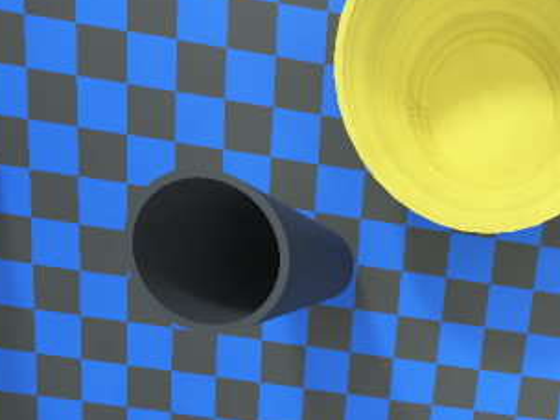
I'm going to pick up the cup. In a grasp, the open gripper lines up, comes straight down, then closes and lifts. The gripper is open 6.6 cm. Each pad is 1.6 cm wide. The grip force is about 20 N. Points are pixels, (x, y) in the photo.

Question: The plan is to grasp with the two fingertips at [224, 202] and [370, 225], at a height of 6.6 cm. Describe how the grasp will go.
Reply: A finger hits the cup on the way in.
